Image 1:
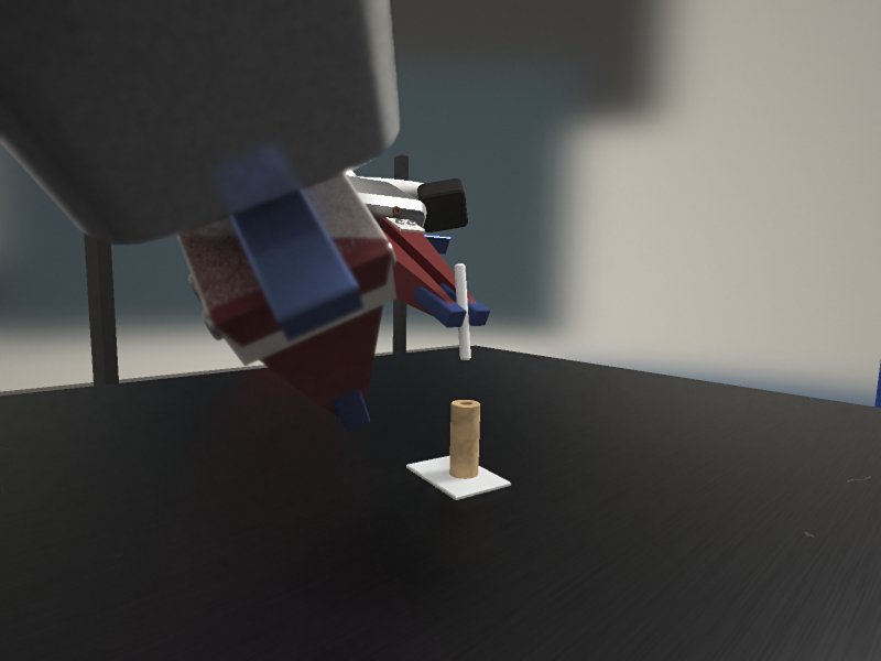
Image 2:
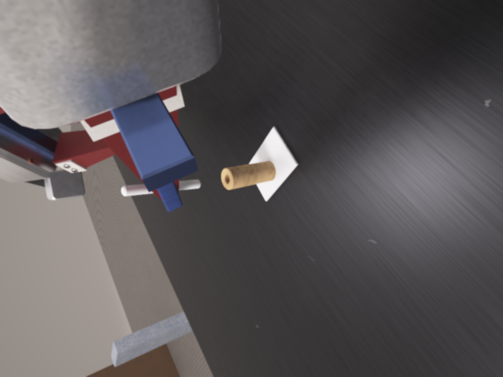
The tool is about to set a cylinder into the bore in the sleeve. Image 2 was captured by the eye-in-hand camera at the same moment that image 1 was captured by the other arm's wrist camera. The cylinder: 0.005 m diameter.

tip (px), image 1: [465, 360]
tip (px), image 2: [199, 183]
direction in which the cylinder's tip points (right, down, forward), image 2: [0.73, -0.10, 0.68]
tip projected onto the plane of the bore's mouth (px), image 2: [228, 178]
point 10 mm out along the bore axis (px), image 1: [466, 381]
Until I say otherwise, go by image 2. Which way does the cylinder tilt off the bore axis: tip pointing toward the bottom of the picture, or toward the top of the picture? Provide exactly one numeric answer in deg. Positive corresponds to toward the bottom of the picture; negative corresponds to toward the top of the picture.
4
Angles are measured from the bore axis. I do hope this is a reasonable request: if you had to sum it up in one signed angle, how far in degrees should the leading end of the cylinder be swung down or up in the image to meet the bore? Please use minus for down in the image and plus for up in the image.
+4°
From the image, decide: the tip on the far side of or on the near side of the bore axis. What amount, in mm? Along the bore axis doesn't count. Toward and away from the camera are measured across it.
near side, 1.6 mm
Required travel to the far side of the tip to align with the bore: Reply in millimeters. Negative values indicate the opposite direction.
1.6
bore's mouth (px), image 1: [465, 403]
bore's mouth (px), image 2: [226, 179]
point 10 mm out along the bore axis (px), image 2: [212, 181]
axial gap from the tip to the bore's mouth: 19.7 mm
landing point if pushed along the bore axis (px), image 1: [464, 402]
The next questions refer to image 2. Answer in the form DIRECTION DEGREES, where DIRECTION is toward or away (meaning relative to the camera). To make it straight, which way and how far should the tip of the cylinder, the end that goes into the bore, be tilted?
toward 8
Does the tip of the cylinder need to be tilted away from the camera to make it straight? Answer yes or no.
no
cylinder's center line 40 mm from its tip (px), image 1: [460, 273]
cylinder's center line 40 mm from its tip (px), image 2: [130, 190]
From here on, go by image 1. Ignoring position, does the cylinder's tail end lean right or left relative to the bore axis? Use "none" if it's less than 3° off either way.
left
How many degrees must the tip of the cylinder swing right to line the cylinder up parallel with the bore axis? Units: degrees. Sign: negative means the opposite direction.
-5
